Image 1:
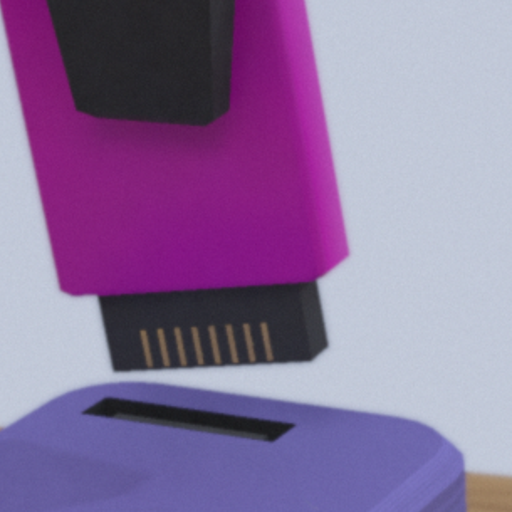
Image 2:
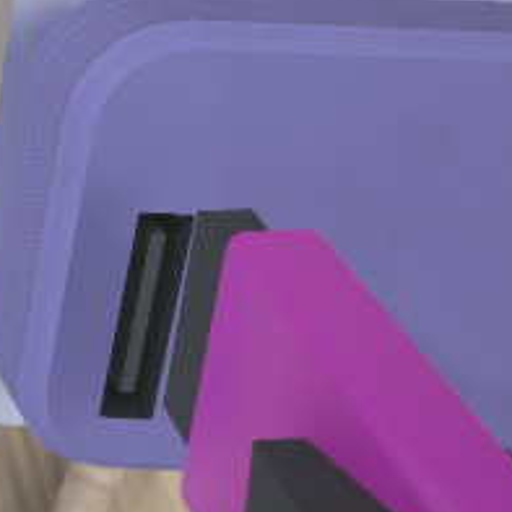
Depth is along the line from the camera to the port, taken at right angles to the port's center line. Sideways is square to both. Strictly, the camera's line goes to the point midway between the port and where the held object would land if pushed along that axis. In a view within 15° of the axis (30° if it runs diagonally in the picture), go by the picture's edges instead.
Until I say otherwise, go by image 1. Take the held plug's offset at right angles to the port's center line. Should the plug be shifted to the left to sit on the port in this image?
Yes
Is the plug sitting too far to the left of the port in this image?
No
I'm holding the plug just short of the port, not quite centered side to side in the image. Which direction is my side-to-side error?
Rightward.
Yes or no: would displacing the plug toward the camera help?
No
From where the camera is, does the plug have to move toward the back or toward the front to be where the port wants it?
back
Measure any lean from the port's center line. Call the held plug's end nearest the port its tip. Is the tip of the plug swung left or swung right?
It's swung right.
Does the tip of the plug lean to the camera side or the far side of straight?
It leans to the camera side, by 4.0°.
